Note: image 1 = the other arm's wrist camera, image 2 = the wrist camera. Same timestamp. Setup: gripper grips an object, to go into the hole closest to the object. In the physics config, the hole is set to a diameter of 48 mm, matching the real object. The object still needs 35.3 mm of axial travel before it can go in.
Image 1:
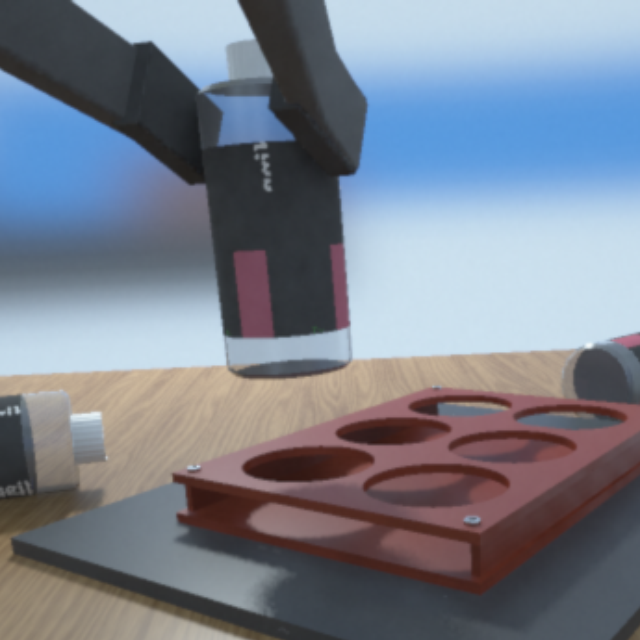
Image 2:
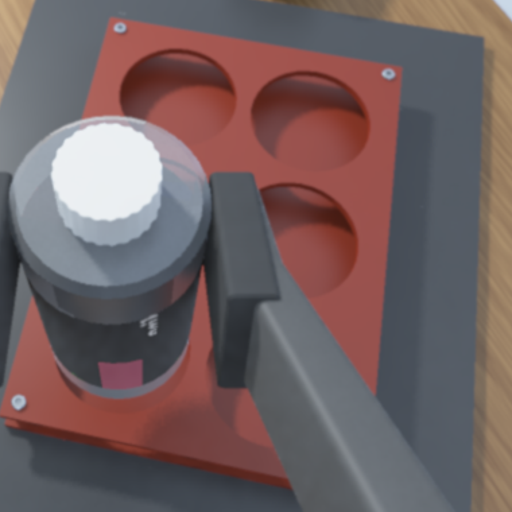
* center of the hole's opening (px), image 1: [308, 462]
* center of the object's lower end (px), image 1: [290, 368]
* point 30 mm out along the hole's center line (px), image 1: [303, 380]
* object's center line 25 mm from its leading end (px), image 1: [283, 295]
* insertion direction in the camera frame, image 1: [0.04, 0.96, 0.26]
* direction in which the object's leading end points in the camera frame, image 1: [0.06, 0.96, 0.26]
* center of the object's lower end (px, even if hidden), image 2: [119, 331]
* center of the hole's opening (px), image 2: [122, 345]
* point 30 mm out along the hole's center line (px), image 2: [122, 316]
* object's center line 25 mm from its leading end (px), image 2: [117, 303]
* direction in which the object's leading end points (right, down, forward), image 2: [0.02, 0.42, 0.91]
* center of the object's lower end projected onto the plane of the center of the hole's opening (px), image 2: [119, 363]
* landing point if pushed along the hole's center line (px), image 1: [297, 467]

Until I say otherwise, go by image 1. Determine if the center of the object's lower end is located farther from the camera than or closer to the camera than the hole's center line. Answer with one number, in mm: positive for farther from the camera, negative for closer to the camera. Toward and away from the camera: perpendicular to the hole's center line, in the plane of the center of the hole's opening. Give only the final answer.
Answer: -5.2

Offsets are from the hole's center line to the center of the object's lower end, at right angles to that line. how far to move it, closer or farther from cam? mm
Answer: farther, 5.2 mm

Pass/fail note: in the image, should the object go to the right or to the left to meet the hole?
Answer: To the right

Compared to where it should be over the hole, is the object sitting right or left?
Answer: left

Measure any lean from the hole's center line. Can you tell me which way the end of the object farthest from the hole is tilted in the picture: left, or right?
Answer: Left

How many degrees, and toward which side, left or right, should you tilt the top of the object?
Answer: 2 degrees, right

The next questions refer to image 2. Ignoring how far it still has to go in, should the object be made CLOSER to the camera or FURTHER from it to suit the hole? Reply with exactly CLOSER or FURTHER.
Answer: FURTHER

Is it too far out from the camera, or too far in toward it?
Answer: Too far in toward the camera, 6.5 mm.
